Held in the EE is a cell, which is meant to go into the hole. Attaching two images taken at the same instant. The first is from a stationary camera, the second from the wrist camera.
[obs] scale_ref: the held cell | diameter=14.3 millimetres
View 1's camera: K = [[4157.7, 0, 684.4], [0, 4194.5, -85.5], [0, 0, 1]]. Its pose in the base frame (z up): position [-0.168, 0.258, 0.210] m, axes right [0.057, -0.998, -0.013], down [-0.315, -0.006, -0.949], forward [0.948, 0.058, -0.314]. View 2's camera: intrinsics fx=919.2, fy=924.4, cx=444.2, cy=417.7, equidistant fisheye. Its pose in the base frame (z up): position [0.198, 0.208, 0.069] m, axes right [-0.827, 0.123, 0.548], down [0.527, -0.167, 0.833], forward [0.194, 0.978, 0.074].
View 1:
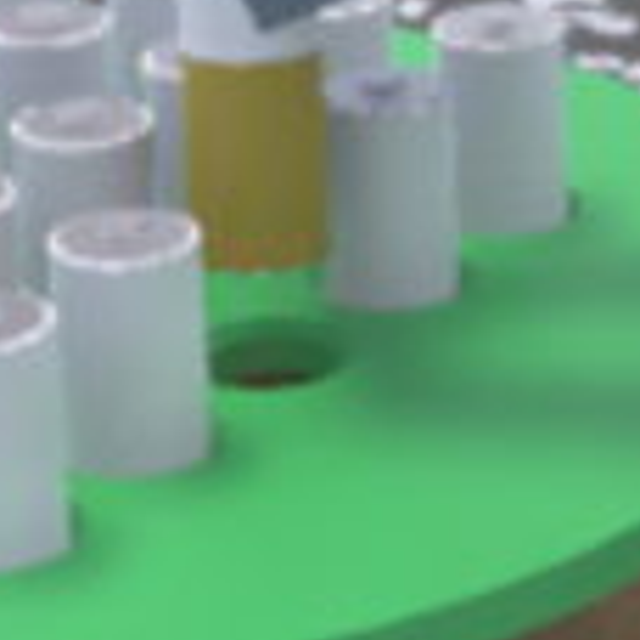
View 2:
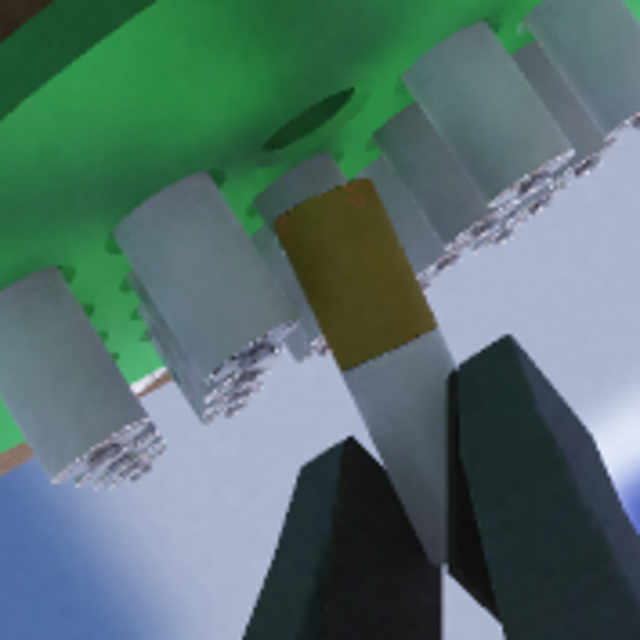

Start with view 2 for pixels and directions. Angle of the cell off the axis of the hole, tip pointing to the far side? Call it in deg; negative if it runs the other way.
-3
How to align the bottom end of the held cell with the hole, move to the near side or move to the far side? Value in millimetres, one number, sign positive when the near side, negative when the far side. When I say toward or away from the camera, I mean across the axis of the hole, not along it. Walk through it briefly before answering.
View 2: tip at [321, 200], hole at [313, 128]
View 1: tip at [260, 258], hole at [268, 352]
Let g be the gap along the axis, d the offset away from view 2's camera, and s the offset to the right in view 2
s ≈ -4.3 mm
In view 2 it looks 8.5 mm out along the axis: 0.96 g + 0.26 d = 8.5
In view 1 it looks -0.4 mm across the axis (right is positive): -0.95 d - 0.33 s = -0.4
Solving: g = 8.3 mm, d = 1.9 mm
Answer: 1.9
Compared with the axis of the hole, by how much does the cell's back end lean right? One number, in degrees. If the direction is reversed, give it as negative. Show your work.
Tip at [321, 200]
30 mm back along its center line: [416, 407]
If it were straight, that would be at [446, 391]
The difference has a component of 34.3 px left
At about 7.63 px/mm, that's 34.3 / 7.63 = 4.5 mm
Its back end leans asin(4.5 / 30) = 9° that way, so its tip points right
Answer: -9
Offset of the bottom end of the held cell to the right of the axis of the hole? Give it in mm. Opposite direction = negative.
-4.3
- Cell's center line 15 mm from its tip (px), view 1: [254, 112]
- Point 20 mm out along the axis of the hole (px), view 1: [259, 167]
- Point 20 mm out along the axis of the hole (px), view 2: [396, 253]
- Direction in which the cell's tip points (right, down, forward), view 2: [-0.42, -0.90, -0.12]
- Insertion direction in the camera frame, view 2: [-0.55, -0.83, -0.07]
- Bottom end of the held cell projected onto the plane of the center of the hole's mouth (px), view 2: [287, 149]
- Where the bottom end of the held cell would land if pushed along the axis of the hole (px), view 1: [263, 334]
